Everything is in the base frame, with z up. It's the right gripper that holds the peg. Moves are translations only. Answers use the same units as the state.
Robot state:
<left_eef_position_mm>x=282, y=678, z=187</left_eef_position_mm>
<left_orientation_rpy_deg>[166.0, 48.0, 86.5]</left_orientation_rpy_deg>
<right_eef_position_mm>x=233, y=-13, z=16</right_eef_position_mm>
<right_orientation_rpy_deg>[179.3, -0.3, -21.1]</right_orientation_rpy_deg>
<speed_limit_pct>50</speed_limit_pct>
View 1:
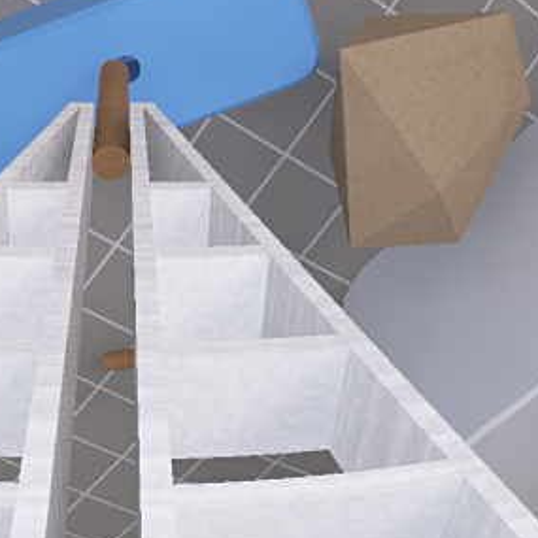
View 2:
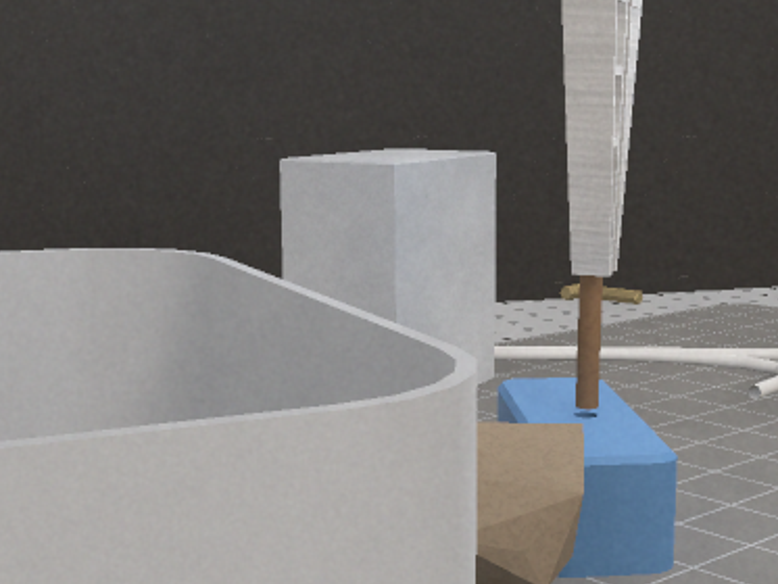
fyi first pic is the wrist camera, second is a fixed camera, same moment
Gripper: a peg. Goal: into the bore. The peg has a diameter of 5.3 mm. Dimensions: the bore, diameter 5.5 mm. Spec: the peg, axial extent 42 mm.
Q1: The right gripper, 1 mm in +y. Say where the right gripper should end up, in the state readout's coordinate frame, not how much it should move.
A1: x=233, y=-12, z=16
